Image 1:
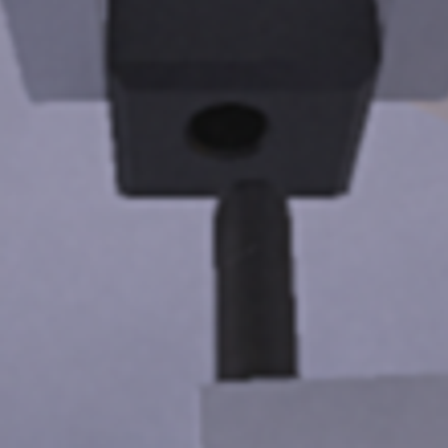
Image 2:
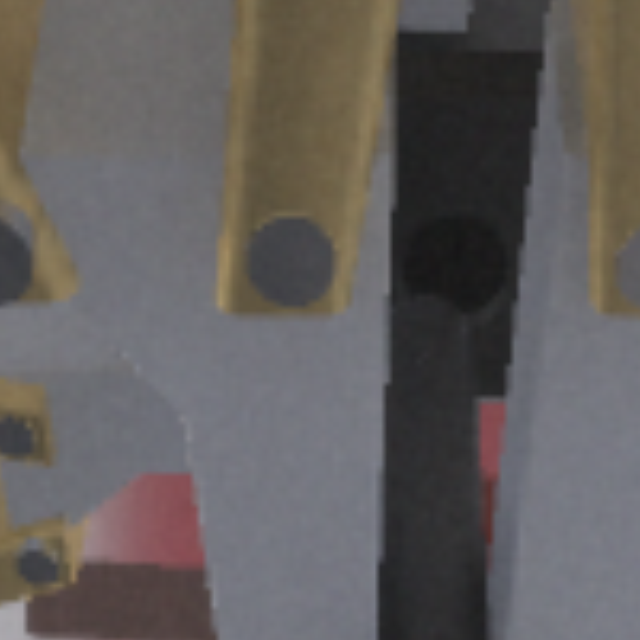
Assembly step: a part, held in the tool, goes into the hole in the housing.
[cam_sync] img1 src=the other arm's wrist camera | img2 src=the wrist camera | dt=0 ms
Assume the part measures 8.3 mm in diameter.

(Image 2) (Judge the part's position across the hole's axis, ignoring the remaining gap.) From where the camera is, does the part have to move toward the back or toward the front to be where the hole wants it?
back
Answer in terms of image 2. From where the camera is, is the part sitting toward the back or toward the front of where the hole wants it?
front
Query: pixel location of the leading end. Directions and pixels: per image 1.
(250, 186)
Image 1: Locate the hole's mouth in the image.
(228, 132)
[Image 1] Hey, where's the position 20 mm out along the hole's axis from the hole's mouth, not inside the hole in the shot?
(232, 289)
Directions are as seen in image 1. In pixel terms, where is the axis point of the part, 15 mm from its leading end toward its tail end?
(255, 311)
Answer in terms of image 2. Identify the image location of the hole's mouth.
(455, 274)
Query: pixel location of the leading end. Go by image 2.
(422, 322)
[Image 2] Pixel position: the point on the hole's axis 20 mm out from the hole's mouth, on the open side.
(461, 436)
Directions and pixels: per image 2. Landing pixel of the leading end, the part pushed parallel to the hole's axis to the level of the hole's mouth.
(420, 249)
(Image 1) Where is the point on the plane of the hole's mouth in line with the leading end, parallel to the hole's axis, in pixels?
(248, 115)
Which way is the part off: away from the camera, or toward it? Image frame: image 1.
toward
